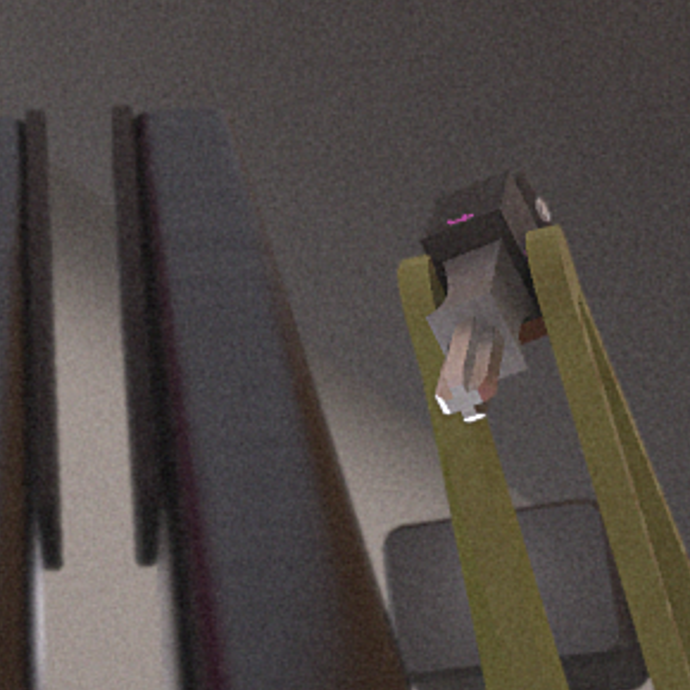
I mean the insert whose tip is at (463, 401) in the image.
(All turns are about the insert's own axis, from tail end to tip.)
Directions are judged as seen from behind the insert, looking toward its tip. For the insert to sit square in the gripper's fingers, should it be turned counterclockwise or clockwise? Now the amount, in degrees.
counterclockwise, 9 degrees
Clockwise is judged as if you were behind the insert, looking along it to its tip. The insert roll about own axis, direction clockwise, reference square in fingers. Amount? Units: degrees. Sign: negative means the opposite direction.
9
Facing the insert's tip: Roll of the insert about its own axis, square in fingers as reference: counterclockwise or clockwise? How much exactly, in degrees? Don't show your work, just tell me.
counterclockwise, 9 degrees
